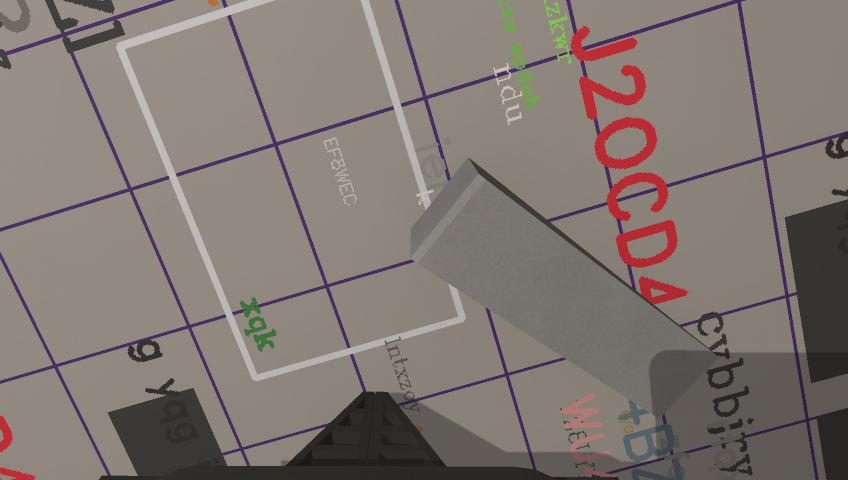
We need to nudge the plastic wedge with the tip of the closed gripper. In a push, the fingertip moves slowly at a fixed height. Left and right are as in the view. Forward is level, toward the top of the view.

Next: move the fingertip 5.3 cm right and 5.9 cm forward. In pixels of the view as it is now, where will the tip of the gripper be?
(584, 185)

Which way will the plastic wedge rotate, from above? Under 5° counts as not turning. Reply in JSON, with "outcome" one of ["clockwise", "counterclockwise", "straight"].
{"outcome": "clockwise"}

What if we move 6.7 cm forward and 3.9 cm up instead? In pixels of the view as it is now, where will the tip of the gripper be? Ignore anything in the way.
(355, 179)

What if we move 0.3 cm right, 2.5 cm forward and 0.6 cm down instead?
(385, 303)

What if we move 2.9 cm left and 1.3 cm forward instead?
(263, 356)
